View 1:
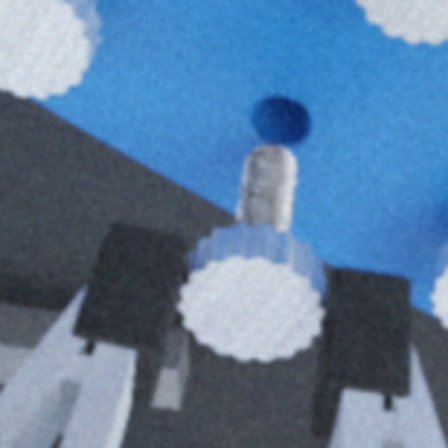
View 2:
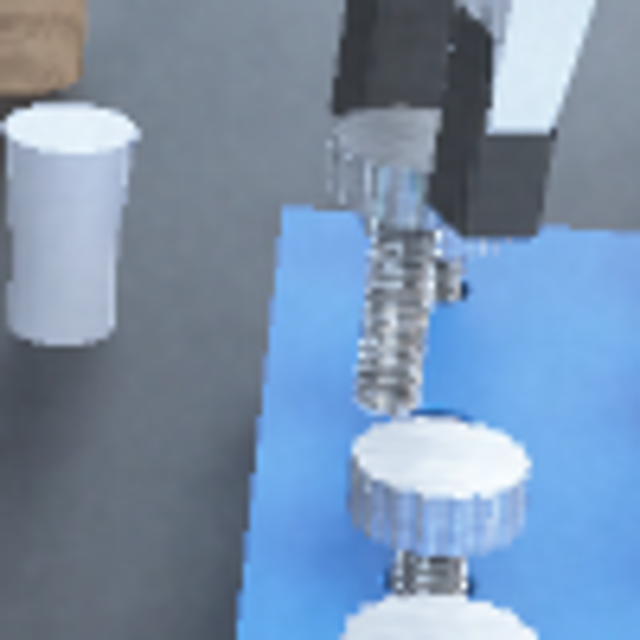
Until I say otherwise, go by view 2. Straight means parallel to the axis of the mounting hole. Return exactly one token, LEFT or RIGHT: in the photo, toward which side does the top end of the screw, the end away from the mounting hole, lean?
RIGHT
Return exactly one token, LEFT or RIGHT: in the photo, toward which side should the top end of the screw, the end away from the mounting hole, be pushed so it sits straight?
LEFT
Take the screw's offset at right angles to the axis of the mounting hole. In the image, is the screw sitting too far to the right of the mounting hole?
No
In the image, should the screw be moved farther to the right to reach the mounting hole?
Yes
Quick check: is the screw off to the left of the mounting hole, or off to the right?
It's off to the left.
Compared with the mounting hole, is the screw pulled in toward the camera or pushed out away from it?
Pulled in
